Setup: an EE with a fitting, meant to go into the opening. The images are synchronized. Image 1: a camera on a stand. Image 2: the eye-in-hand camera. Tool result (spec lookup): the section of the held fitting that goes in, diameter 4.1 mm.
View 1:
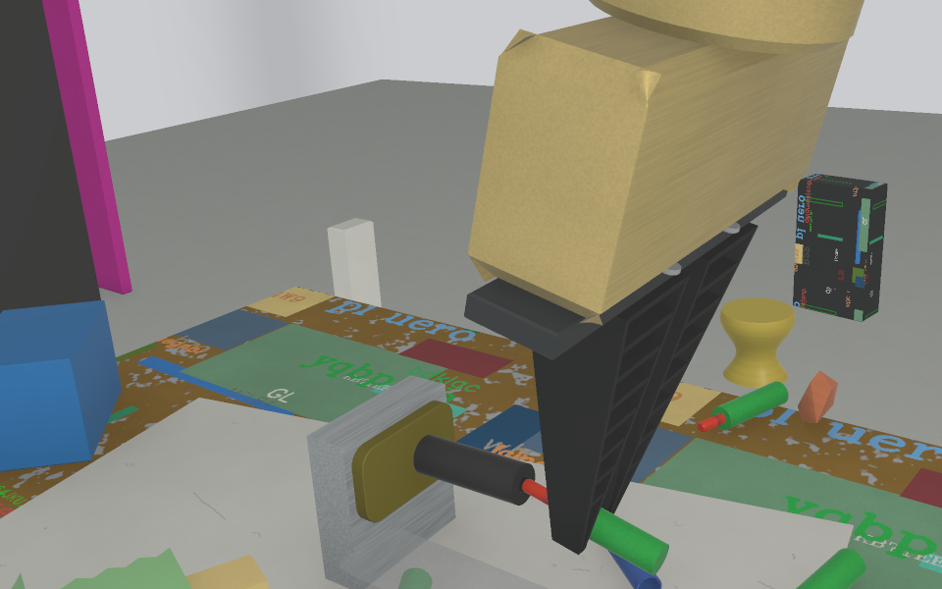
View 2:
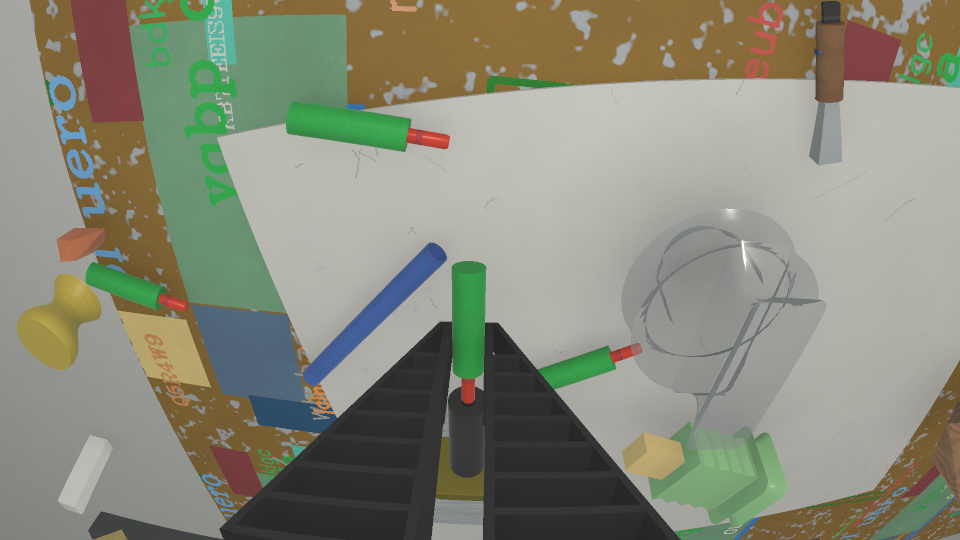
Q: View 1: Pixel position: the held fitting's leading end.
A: (524, 484)
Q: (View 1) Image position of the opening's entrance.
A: (523, 484)
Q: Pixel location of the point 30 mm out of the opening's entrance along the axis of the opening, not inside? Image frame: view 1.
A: (615, 512)
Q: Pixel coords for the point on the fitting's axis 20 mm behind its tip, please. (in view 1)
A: (583, 517)
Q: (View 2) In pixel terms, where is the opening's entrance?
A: (468, 400)
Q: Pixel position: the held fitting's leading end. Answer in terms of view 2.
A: (468, 400)
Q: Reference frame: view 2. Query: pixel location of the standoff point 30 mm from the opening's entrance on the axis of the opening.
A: (469, 331)
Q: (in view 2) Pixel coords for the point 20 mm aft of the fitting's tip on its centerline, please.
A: (468, 345)
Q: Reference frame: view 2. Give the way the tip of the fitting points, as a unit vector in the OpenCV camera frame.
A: [-0.01, 0.92, 0.39]
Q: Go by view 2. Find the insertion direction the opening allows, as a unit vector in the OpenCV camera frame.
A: [-0.03, 0.79, 0.61]
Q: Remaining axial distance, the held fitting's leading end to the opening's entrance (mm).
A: 0.5 mm
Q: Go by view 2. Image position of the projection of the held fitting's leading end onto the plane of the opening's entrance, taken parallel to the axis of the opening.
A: (468, 401)
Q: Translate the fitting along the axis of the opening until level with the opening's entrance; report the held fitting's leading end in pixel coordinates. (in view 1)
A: (523, 483)
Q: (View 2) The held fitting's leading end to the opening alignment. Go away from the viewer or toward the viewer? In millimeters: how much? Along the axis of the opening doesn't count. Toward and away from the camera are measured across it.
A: 0.3 mm away
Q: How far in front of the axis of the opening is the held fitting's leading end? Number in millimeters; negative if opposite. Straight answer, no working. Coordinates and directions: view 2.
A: 0.3
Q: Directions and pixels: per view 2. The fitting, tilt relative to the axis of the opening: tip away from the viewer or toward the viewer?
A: Toward
